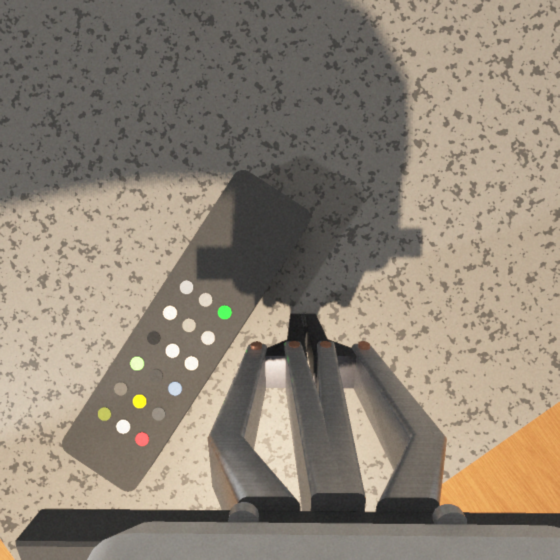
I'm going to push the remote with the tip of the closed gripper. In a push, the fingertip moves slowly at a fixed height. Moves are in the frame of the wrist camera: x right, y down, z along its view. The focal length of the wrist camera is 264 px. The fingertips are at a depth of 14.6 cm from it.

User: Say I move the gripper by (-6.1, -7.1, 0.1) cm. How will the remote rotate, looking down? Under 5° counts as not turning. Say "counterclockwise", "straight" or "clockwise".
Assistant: counterclockwise

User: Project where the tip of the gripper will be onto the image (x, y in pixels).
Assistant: (192, 197)
